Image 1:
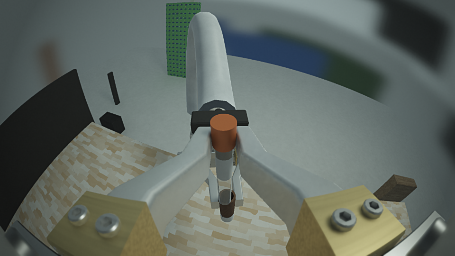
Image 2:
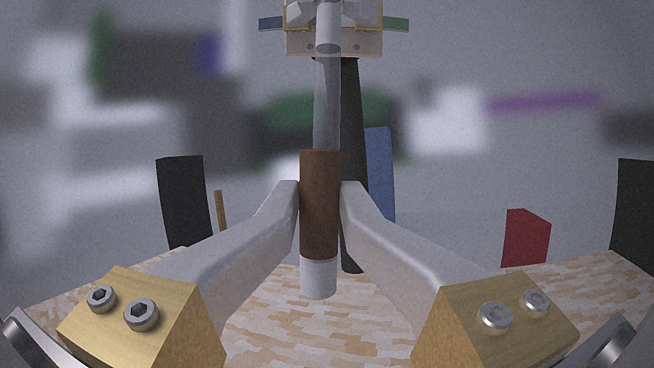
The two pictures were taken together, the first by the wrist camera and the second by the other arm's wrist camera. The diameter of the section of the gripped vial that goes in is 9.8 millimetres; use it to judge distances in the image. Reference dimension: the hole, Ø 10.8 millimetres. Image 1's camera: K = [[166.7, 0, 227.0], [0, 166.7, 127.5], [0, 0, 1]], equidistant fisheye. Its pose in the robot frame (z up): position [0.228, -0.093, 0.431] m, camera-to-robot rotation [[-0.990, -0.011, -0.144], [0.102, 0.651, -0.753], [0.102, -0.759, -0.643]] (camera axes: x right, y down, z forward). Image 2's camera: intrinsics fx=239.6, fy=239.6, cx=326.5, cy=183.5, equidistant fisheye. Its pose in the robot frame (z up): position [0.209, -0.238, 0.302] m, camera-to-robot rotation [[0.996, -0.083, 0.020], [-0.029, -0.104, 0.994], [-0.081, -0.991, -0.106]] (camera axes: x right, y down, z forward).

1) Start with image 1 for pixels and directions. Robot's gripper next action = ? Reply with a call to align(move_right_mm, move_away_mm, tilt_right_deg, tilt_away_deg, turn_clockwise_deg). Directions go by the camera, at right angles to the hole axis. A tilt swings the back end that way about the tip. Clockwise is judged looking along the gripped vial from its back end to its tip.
align(1.9, 4.3, 0, 1, 0)
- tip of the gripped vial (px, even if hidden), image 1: [224, 200]
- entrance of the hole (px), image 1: [227, 195]
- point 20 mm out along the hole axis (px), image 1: [227, 183]
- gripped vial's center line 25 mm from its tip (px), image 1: [224, 185]
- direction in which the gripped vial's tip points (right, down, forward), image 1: [0.00, 0.75, 0.66]
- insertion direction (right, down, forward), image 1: [0.00, 0.76, 0.65]
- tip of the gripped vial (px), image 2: [326, 150]
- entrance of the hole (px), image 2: [320, 150]
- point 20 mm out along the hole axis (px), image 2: [321, 94]
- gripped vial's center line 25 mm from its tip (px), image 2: [327, 84]
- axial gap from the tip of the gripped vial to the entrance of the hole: 0.2 mm
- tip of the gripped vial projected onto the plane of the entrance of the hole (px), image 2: [326, 150]
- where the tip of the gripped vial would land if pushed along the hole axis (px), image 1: [224, 200]
